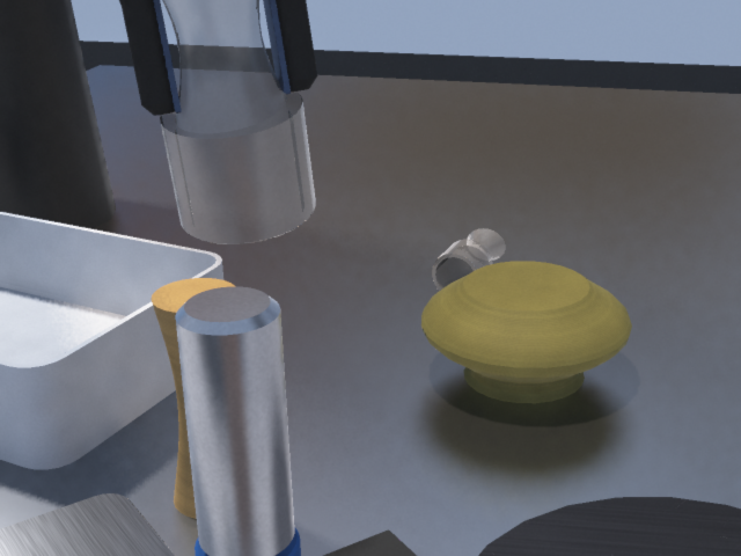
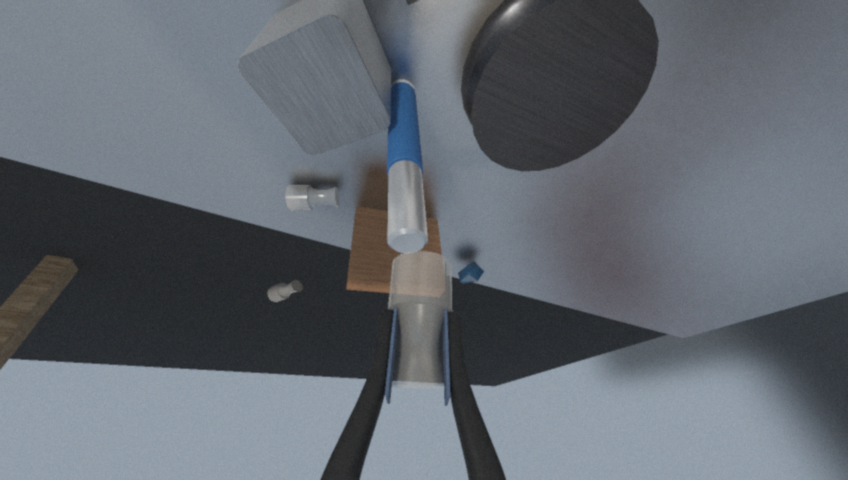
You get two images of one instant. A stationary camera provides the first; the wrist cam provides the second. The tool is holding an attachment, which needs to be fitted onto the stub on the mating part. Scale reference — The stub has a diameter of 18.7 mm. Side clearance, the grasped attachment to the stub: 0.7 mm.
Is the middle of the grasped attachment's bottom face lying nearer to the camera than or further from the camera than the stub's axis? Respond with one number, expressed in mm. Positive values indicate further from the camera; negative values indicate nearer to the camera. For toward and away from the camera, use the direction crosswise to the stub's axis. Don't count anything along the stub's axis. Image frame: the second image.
-5

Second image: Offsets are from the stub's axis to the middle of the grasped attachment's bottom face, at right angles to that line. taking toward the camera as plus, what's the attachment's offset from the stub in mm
+5 mm

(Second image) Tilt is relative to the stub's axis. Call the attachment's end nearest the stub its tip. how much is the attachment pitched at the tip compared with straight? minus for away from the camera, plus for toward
+7.0°
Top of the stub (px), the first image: [227, 303]
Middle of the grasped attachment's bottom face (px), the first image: [248, 211]
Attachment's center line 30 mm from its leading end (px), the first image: [221, 50]
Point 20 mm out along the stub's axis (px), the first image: [218, 197]
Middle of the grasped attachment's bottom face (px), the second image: [421, 264]
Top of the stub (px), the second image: [407, 243]
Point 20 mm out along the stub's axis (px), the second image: [409, 282]
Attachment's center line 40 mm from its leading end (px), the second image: [417, 370]
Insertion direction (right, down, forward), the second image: [-0.06, -0.79, 0.60]
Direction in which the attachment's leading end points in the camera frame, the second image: [0.03, -0.86, 0.50]
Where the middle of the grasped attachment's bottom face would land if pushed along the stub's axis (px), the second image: [419, 236]
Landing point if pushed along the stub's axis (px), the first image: [253, 288]
